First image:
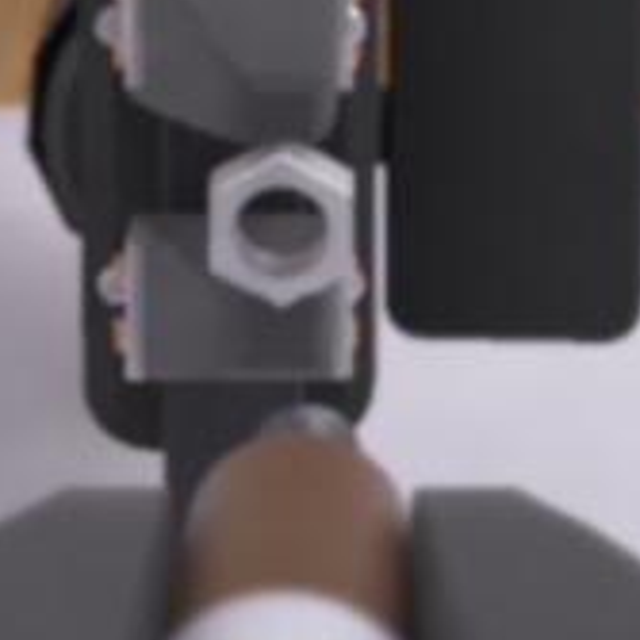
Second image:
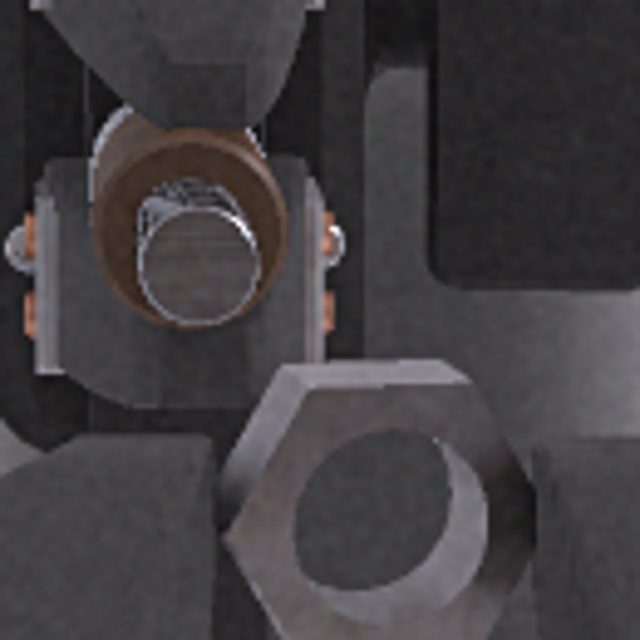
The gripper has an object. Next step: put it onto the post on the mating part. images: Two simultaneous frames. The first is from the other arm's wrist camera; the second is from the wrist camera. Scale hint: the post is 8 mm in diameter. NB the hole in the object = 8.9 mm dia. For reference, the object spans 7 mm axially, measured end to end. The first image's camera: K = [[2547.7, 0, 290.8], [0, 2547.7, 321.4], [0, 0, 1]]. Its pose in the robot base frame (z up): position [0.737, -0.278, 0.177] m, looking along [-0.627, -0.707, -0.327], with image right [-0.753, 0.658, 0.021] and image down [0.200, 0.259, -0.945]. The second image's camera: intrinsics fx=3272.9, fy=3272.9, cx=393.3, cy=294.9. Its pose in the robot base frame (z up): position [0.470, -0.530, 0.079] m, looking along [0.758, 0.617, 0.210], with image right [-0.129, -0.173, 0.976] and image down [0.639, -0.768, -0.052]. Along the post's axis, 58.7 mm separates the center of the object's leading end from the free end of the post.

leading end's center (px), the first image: (281, 232)
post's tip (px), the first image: (305, 459)
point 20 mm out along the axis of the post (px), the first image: (311, 392)
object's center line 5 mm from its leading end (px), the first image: (282, 216)
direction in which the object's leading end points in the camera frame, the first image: [-0.02, 0.33, -0.94]
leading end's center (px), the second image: (359, 497)
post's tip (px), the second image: (199, 266)
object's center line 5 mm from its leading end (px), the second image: (382, 519)
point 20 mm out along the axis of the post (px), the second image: (209, 309)
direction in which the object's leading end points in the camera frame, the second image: [-0.22, -0.14, 0.97]
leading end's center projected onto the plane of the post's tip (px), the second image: (287, 318)
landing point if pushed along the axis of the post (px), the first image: (254, 379)
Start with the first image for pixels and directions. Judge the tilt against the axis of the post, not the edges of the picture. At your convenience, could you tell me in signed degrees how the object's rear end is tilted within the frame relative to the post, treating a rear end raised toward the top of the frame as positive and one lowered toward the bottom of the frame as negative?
+8°
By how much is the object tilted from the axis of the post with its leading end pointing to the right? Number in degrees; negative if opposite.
0
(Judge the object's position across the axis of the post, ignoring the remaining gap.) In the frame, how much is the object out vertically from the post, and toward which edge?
5.6 mm, toward the top edge
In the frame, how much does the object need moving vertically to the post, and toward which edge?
5.6 mm, toward the bottom edge
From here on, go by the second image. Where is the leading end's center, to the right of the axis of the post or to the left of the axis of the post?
right
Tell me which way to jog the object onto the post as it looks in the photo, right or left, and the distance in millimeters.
Left, 5.6 millimeters
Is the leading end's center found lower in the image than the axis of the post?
yes
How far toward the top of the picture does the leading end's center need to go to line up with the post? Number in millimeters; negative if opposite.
3.5
